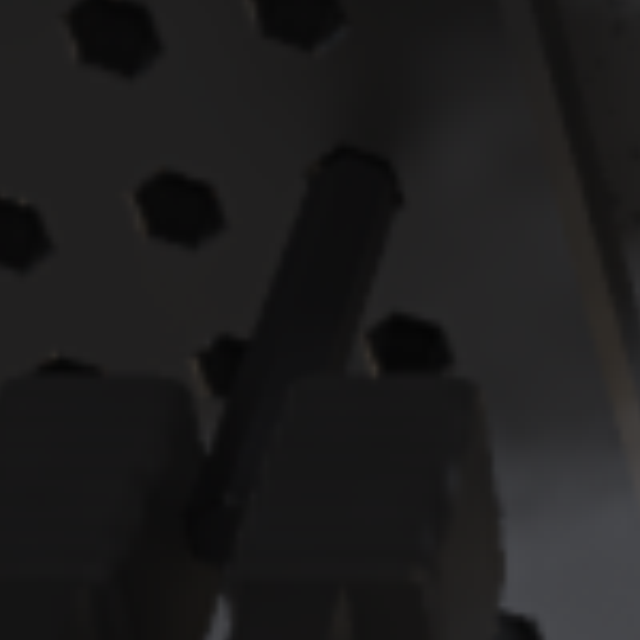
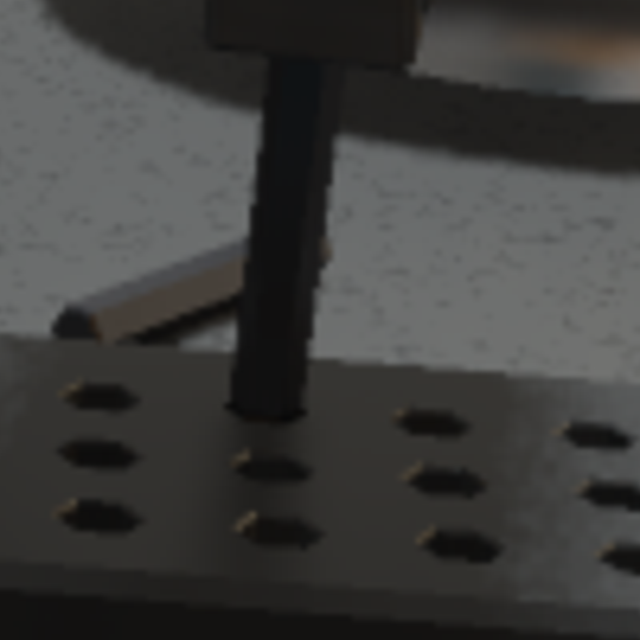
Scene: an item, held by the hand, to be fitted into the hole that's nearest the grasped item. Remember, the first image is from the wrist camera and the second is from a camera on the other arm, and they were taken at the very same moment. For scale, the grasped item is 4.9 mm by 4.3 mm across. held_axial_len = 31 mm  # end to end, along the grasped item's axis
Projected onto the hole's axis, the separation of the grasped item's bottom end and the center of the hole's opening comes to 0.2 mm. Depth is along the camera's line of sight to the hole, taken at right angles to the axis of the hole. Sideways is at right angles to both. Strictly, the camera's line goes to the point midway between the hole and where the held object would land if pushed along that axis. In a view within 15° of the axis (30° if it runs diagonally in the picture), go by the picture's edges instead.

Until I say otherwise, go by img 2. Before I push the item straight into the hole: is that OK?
No. Roll the item 9° anticlockwise, as seen from its rear end. Then slide it straight in.
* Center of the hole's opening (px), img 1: [354, 188]
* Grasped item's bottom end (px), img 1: [355, 189]
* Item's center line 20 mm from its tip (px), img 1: [282, 398]
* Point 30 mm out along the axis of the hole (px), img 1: [233, 517]
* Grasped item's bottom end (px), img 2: [265, 406]
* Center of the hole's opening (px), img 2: [265, 409]
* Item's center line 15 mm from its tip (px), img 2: [292, 186]
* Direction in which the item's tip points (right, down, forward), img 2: [-0.08, 0.90, 0.42]
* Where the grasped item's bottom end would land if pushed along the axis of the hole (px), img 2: [265, 409]
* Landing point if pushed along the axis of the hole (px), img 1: [356, 188]

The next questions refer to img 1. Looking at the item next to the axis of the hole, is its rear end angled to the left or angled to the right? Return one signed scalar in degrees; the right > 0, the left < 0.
1
